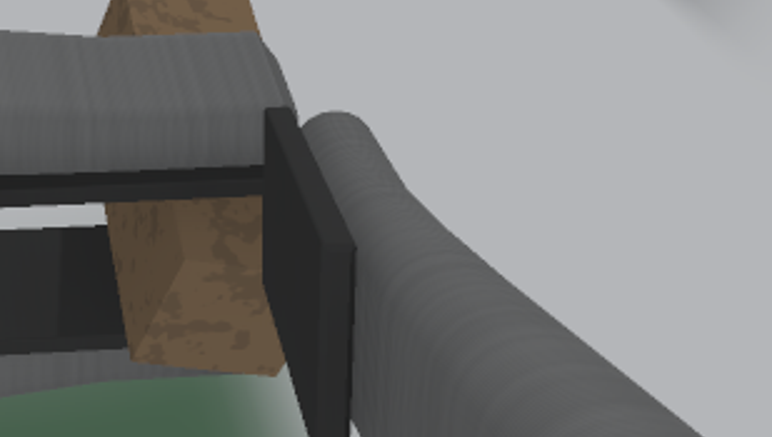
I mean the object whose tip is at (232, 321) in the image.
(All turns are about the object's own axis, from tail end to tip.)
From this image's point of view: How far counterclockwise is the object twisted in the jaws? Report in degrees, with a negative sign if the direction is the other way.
-14
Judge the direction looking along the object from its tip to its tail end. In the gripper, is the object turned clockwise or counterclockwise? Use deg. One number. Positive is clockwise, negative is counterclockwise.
14
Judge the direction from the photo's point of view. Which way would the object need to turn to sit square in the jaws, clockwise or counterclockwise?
Counterclockwise
